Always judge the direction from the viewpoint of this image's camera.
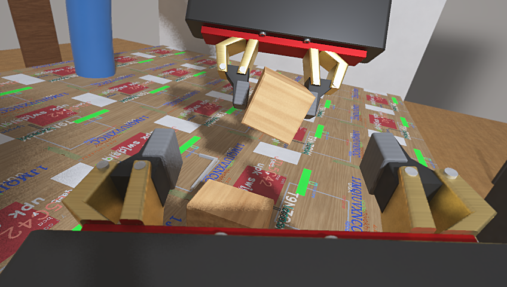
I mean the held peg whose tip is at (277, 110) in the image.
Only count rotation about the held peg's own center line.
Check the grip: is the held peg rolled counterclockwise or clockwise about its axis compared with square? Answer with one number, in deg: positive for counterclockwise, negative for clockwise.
-17
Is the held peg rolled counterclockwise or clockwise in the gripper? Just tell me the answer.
Clockwise
